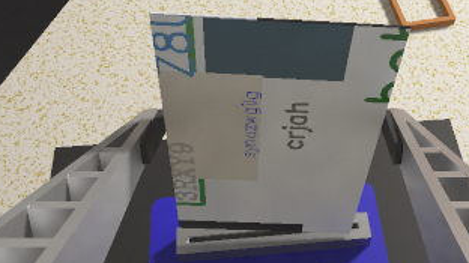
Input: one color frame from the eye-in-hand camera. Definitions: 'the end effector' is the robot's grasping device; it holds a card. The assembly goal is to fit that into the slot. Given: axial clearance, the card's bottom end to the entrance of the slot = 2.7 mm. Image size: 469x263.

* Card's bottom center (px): (265, 229)
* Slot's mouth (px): (274, 232)
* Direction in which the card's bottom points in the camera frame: [-0.07, 0.64, 0.76]
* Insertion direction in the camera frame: [-0.02, 0.59, 0.81]
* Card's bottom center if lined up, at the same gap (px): (274, 229)
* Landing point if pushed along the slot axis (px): (265, 233)
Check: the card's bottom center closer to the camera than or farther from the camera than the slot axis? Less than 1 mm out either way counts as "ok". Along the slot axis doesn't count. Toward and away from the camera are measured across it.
ok
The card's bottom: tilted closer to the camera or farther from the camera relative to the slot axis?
Closer
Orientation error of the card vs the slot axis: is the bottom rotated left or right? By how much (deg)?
3.5 degrees left
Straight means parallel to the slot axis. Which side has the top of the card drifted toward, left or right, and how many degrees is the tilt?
Right, 3.5°
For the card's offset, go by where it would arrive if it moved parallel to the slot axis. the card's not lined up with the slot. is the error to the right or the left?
to the left
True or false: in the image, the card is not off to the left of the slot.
False
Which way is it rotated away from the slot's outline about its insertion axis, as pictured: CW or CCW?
CW
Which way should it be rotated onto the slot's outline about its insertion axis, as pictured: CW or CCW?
CCW
